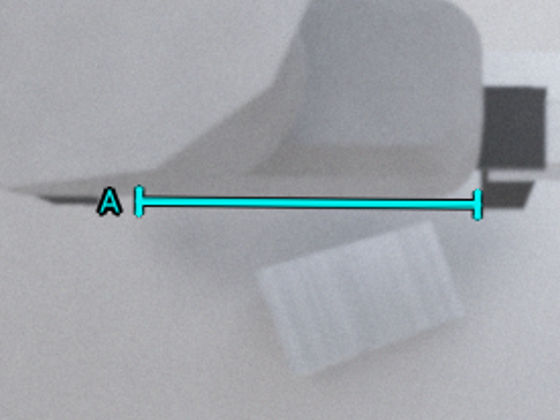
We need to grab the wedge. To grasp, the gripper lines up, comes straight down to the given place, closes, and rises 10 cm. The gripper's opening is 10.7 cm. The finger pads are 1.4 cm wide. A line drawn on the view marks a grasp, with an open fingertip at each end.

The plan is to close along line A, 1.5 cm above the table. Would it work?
No.
